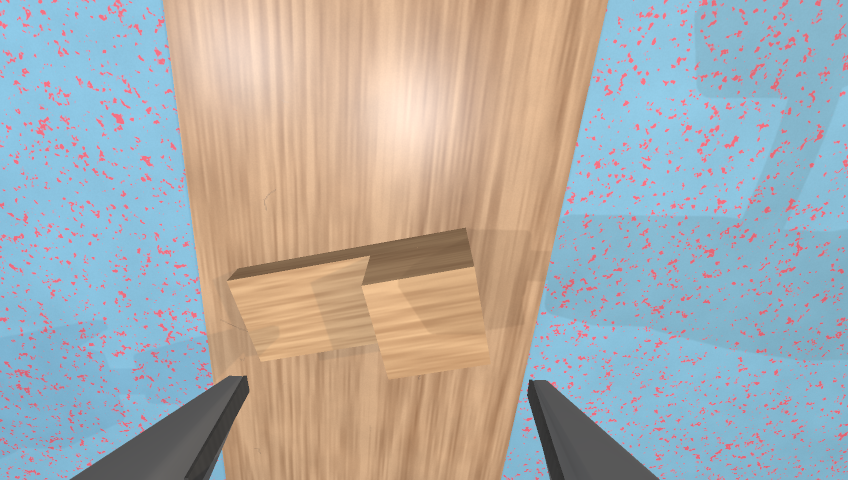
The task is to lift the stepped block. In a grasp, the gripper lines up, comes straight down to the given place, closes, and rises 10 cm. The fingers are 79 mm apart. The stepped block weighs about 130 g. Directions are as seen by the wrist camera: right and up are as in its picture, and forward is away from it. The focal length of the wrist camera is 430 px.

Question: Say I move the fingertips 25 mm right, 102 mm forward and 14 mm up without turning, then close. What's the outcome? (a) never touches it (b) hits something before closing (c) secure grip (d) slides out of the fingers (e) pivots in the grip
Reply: b
